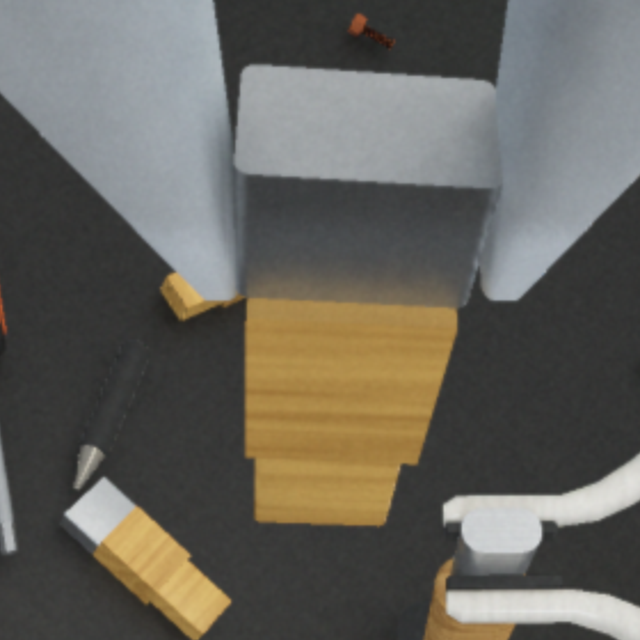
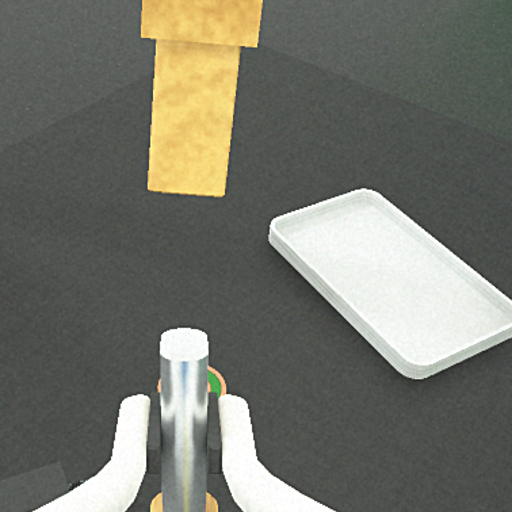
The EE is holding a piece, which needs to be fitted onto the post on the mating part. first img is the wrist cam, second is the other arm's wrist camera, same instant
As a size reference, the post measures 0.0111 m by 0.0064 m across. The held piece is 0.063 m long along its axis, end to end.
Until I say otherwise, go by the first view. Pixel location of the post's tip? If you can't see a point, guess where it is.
(501, 529)
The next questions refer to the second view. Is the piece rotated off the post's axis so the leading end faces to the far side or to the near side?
Far side
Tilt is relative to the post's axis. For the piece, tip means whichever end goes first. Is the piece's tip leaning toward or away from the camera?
It's leaning away from the camera.
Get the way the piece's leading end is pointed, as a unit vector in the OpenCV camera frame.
[-0.08, 0.87, 0.48]
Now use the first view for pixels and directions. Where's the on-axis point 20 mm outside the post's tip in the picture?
(520, 476)
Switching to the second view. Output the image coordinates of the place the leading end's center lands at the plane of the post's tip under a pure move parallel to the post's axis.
(185, 284)
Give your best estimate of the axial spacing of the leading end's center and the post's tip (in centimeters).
1.7 cm
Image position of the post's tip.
(184, 344)
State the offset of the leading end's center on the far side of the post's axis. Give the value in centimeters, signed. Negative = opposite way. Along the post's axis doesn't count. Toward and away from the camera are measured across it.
2.5
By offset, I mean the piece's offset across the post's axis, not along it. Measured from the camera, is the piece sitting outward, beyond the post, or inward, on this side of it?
Outward
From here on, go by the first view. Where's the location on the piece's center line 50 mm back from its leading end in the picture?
(355, 229)
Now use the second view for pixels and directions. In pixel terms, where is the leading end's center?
(186, 178)
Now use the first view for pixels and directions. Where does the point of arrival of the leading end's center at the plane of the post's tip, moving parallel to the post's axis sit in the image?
(325, 527)
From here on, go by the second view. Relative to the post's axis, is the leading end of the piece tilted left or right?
Left
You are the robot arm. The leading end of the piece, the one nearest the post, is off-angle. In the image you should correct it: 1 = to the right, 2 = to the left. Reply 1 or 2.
1
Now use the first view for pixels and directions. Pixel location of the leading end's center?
(320, 482)
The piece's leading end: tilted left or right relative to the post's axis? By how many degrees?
Left, 5°
